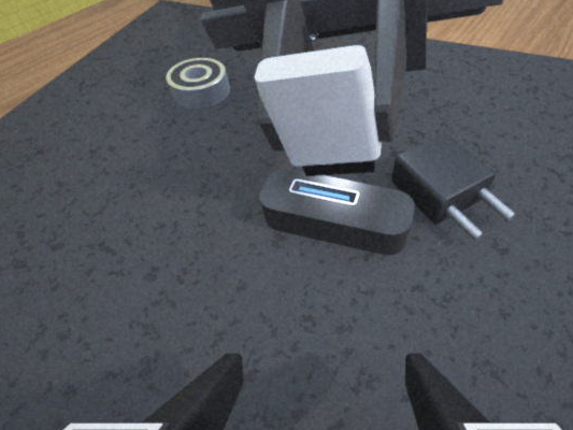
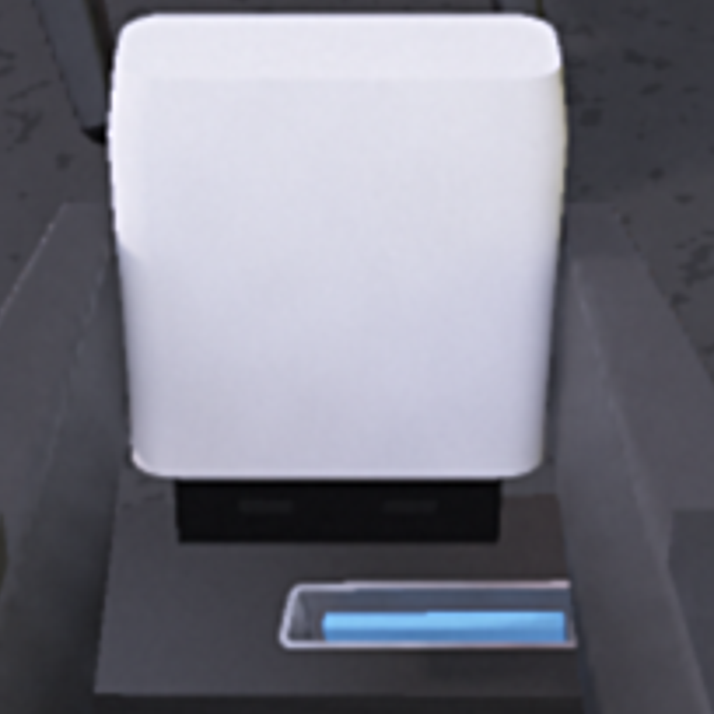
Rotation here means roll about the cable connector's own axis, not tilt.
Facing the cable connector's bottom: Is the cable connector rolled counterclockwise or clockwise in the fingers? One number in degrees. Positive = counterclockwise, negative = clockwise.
0
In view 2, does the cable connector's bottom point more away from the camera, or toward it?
away
